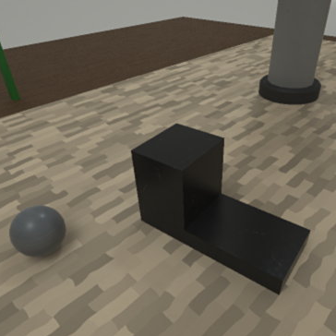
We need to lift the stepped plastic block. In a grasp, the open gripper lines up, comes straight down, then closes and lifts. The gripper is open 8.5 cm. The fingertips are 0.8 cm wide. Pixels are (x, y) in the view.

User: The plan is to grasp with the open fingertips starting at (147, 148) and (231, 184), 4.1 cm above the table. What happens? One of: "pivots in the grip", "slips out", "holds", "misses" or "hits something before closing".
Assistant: holds
